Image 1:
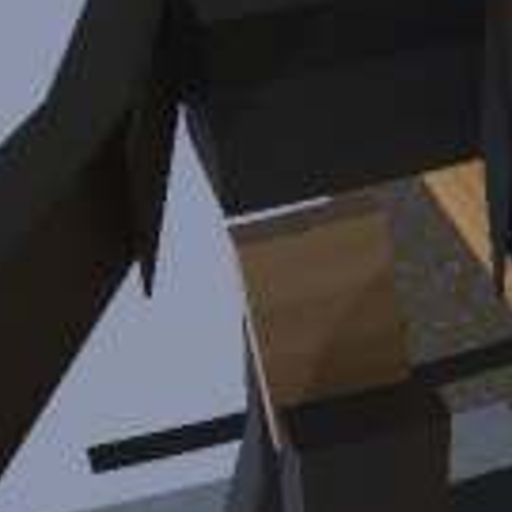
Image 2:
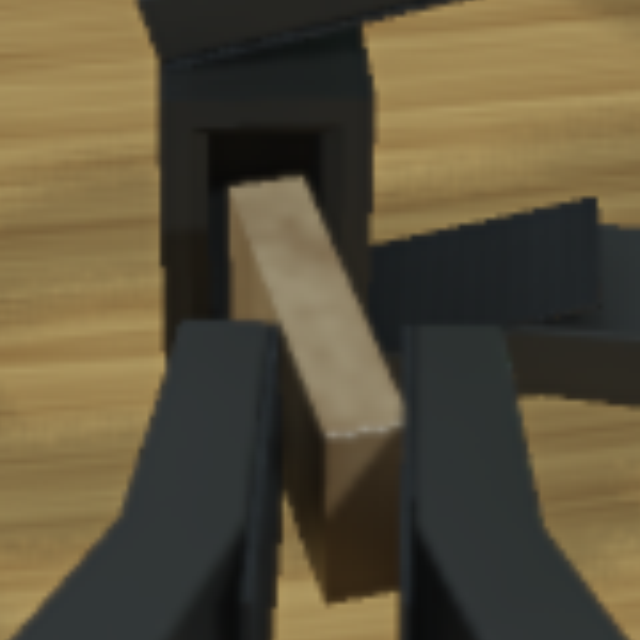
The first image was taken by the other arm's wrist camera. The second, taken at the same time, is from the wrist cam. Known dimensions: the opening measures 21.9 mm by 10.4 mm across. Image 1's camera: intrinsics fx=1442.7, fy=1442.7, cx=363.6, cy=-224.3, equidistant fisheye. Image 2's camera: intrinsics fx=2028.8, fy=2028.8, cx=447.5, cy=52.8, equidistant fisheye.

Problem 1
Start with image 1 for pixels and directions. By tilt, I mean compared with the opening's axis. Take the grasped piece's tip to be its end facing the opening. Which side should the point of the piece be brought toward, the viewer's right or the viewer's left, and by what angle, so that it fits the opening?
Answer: The viewer's right, 5°
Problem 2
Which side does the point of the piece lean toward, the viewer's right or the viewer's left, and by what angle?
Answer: The viewer's left, 5°
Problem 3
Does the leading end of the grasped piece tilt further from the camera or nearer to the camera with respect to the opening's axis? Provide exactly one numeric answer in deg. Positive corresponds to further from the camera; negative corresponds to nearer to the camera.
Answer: 9
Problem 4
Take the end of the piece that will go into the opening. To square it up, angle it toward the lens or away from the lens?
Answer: Toward the lens
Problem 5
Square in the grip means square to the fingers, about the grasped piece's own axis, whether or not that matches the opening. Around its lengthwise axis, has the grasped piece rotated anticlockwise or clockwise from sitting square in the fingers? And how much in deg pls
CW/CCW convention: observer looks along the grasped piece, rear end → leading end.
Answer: 1° clockwise
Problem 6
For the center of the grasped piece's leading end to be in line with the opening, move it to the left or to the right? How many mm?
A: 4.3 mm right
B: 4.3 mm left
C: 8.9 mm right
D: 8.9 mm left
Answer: A
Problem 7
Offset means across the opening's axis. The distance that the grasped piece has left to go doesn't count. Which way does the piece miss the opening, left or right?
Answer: left
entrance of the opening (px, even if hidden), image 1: (334, 145)
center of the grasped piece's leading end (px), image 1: (303, 219)
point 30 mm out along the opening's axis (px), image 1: (350, 343)
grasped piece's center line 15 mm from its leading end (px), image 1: (324, 325)
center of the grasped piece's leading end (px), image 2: (266, 265)
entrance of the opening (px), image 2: (266, 244)
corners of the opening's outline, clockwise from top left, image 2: (208, 144), (324, 142), (320, 338), (211, 341)
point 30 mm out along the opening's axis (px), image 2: (287, 452)
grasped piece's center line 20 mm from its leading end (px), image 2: (324, 412)
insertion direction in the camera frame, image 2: [-0.13, -0.48, 0.87]
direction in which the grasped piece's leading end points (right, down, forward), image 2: [-0.30, -0.50, 0.81]
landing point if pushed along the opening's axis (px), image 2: (260, 205)
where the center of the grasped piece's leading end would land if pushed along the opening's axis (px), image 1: (297, 151)
